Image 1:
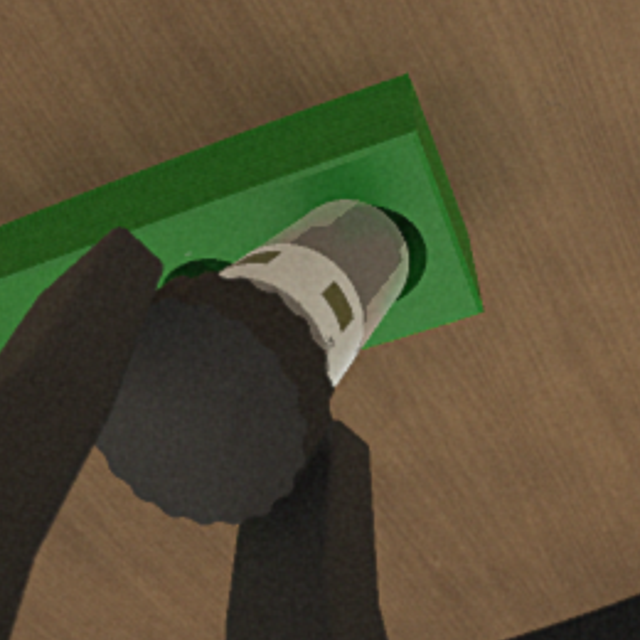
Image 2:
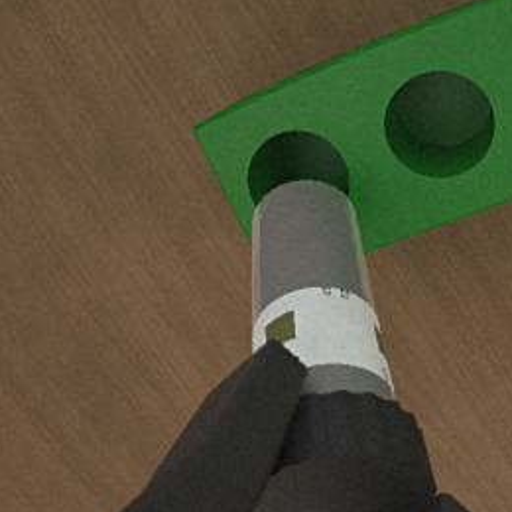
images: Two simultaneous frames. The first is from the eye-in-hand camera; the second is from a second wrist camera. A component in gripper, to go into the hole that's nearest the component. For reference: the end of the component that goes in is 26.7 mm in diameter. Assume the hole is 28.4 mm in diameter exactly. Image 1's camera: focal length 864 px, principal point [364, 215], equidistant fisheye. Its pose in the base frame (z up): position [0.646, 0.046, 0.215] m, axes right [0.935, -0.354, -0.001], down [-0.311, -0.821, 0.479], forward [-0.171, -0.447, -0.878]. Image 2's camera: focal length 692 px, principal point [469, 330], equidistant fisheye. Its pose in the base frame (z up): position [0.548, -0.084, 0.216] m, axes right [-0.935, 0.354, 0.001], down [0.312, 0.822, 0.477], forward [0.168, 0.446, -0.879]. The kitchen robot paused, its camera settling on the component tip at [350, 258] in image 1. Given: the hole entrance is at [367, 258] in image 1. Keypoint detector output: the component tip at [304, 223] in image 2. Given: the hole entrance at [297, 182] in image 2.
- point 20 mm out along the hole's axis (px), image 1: [367, 306]
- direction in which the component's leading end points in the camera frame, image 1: [0.24, -0.21, 0.95]
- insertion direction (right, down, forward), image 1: [0.00, -0.48, 0.88]
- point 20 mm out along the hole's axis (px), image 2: [279, 205]
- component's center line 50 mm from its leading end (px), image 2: [320, 365]
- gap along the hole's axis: 12 mm
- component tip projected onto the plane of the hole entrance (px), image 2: [313, 207]
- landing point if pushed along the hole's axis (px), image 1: [350, 230]

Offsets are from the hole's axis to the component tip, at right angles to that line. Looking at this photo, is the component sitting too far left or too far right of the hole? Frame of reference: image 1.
It's sitting too far left.

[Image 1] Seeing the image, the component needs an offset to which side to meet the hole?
The right

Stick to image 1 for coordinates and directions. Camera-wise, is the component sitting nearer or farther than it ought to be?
nearer

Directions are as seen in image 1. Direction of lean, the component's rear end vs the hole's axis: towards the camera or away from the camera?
towards

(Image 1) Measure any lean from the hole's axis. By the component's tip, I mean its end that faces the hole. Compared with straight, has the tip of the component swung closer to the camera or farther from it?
farther

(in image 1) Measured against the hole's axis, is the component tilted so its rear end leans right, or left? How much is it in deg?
left, 14 deg

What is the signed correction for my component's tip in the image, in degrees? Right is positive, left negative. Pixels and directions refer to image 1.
-14°

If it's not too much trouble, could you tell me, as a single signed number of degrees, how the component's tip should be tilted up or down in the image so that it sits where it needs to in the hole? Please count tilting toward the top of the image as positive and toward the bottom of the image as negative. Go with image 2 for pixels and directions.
-16°

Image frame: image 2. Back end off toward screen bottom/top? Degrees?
Toward screen bottom, 16°

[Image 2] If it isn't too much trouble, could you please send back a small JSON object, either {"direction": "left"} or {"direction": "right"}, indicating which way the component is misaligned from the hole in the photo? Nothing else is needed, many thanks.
{"direction": "right"}

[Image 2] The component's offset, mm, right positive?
4 mm

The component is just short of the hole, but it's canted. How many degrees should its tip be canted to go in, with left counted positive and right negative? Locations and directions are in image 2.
-14°
